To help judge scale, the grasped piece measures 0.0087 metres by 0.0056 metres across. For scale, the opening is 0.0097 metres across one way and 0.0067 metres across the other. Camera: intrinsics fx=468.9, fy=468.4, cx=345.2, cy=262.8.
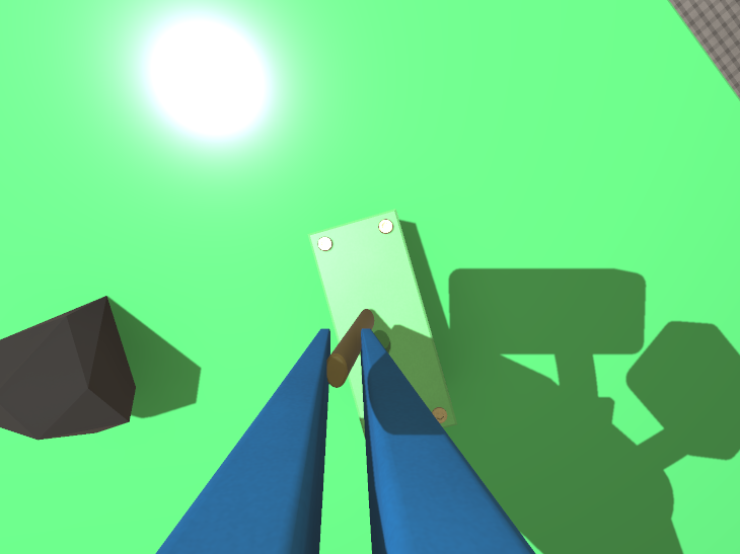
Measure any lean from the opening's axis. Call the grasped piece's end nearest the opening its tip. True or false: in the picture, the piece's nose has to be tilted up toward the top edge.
False
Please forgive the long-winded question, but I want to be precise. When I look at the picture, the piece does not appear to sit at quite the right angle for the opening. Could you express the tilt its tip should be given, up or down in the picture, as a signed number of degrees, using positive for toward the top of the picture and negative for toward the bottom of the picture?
-6°
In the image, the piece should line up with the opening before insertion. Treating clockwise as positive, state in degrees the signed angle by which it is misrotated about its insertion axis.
+16°
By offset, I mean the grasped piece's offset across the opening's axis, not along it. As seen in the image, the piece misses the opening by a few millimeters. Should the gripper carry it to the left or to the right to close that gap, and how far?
To the right, 5.2 mm
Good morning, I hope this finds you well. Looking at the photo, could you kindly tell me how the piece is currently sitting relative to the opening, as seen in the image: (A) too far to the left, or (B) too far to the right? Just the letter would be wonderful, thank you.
A
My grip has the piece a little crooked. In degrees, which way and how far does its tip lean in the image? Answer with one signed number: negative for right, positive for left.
-6°
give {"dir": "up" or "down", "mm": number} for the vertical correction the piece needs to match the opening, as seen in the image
{"dir": "down", "mm": 8.9}
